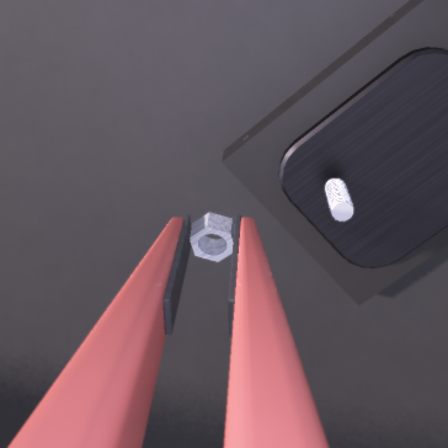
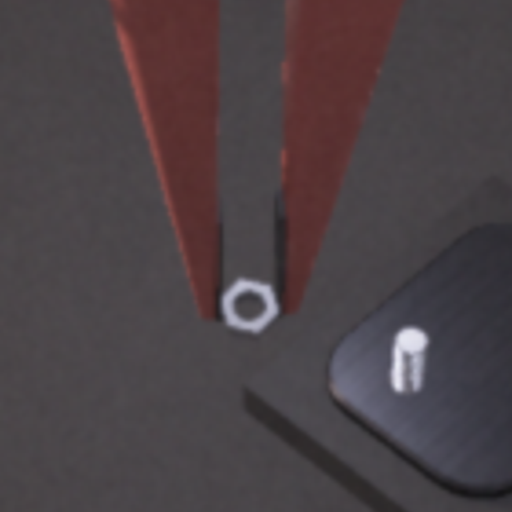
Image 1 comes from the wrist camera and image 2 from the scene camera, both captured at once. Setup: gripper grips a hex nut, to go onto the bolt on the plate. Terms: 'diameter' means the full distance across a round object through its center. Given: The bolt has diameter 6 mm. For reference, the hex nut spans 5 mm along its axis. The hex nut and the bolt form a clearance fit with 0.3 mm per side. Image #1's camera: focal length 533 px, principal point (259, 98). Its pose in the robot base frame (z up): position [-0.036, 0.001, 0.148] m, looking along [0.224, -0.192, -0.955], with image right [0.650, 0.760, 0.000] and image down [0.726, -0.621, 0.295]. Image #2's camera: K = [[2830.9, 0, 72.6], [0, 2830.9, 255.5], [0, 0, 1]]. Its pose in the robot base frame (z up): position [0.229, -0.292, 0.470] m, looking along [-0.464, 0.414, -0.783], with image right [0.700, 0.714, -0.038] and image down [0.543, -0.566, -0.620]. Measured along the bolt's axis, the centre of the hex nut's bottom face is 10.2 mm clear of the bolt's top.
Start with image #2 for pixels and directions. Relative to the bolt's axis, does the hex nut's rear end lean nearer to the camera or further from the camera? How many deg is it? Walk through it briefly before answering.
If it were straight, the hex nut would be seen about 37° from end-on
It's seen about 24° from end-on
Its rear end leans 37 - 24 = 13° nearer to the camera, so its leading end points further from the camera
Answer: Nearer, 13 deg

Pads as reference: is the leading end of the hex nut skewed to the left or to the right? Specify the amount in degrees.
Unclear from this view: probably between 16 deg left and 17 deg right. I'd look again from closer, or from another side.

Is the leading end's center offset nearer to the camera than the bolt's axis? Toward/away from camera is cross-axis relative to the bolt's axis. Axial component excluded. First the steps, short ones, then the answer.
Image #2: leading end at (249, 316), bolt at (411, 340)
Image #1: leading end at (215, 228), bolt at (342, 211)
Let g be the gap along the axis, d the offset away from image #2's camera, and s the offset to the right in image #2
s ≈ -31.3 mm
In image #2 it looks 1.6 mm out along the axis: 0.6 g + 0.8 d + 0.04 s = 1.6
In image #1 it looks -3.9 mm out along the axis: 0.51 g - 0.77 d + 0.39 s = -3.9
Solving: g = 10.2 mm, d = -4.1 mm
Answer: Yes

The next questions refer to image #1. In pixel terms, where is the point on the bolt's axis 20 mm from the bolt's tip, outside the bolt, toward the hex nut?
(356, 257)

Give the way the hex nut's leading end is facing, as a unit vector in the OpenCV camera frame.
[0.04, -0.50, 0.86]

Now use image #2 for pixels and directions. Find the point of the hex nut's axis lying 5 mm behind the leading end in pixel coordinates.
(249, 305)

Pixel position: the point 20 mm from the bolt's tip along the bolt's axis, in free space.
(417, 277)

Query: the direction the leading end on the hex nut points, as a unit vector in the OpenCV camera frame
[0.06, 0.43, 0.90]

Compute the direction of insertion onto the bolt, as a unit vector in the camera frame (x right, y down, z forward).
[0.04, 0.62, 0.78]

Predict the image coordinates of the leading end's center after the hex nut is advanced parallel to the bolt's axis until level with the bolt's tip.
(248, 348)

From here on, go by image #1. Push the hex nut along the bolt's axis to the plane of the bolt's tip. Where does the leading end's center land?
(218, 207)
